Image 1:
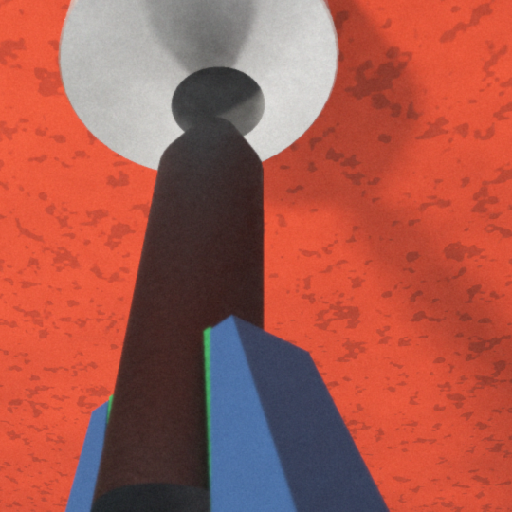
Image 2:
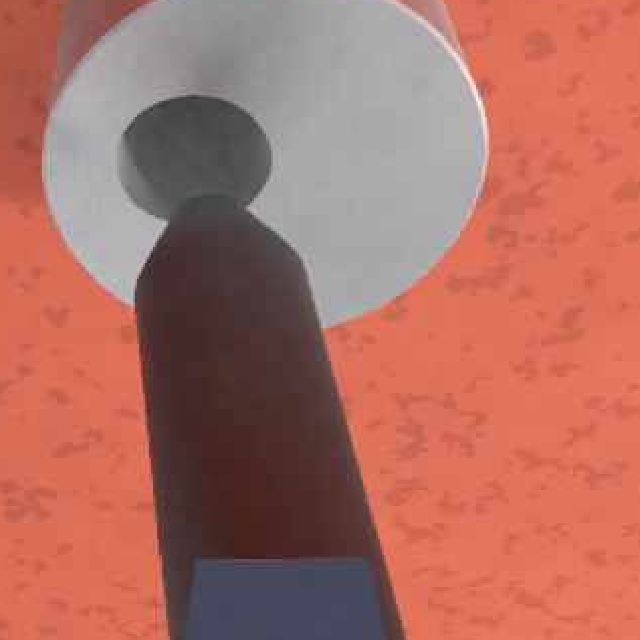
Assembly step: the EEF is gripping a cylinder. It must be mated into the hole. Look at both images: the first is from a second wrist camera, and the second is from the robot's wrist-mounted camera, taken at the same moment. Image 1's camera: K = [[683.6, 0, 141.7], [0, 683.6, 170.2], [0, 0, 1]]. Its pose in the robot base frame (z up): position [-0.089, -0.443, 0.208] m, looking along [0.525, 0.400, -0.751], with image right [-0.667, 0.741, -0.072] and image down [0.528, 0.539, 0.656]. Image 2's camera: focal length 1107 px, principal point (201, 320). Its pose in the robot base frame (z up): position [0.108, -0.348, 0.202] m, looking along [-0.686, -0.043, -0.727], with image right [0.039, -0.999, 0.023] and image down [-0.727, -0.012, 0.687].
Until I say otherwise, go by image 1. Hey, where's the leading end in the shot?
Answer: (213, 137)

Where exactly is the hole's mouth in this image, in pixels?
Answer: (217, 106)

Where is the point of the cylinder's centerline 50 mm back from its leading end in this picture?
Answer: (201, 266)

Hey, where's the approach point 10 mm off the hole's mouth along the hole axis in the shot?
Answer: (218, 126)

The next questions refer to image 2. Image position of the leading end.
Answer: (209, 227)

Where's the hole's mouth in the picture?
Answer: (193, 163)

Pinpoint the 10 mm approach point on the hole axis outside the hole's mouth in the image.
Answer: (194, 197)

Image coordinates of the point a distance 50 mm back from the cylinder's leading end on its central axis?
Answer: (252, 461)

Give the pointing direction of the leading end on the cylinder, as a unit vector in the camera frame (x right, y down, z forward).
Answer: [-0.11, -0.69, 0.72]

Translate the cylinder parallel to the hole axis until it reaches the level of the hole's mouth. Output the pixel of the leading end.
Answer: (206, 165)

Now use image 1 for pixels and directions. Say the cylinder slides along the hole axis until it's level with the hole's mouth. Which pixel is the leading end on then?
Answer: (213, 101)

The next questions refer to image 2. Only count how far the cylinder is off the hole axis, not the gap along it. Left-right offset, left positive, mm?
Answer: -2.2 mm

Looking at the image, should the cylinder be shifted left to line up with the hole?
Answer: Yes

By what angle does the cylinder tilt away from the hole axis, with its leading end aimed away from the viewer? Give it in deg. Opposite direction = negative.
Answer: -0.3

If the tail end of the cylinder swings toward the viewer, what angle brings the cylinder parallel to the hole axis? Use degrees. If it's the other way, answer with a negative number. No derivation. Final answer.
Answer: 0.3

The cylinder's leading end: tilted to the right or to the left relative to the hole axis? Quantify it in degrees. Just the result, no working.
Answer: Left, 5.1°
